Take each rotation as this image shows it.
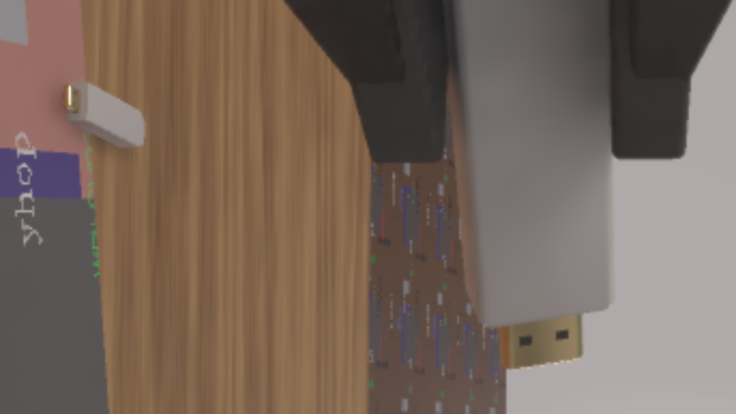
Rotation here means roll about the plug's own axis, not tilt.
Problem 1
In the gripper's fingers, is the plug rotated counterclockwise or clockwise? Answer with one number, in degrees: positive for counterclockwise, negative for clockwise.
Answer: 15
